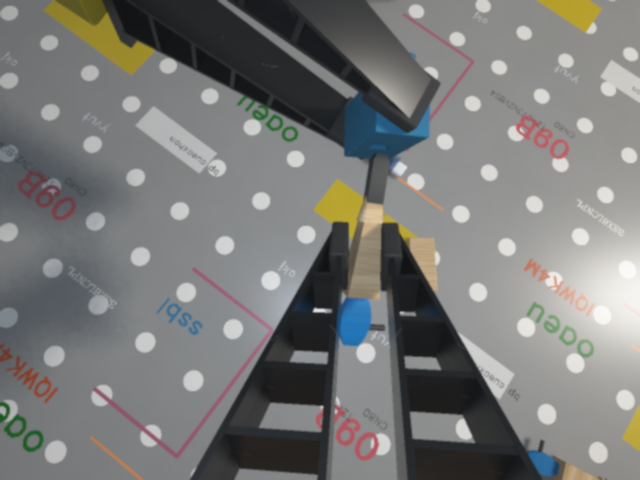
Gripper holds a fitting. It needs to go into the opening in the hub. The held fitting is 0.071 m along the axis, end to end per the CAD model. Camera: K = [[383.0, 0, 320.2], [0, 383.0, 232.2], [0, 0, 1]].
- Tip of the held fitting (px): (380, 154)
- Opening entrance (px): (379, 147)
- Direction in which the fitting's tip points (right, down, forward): [0.14, -0.98, -0.11]
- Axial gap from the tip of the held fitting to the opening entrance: 1 mm
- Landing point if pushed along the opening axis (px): (380, 150)

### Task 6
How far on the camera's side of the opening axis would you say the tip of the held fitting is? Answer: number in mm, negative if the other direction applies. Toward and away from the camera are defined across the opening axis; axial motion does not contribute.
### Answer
-4

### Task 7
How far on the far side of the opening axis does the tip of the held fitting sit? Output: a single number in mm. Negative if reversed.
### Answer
4

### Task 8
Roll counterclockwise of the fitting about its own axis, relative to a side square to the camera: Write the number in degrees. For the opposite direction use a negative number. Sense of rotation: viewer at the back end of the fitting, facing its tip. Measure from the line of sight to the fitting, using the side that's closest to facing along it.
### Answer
-22.3

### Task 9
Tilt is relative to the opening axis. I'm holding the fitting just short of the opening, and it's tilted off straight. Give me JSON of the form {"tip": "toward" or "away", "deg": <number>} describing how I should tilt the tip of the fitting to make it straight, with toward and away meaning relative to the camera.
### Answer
{"tip": "away", "deg": 8.1}

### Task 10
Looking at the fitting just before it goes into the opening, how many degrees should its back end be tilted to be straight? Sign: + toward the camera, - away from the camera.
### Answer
+8.1°

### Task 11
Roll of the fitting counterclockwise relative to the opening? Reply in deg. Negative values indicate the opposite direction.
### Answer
-0.7

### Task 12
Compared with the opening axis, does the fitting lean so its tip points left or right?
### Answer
Right

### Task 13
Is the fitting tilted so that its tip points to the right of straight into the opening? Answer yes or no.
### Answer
yes

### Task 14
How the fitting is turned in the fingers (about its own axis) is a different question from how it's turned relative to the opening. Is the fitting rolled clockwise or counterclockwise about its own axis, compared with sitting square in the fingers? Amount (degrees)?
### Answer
Clockwise, 20.0 deg
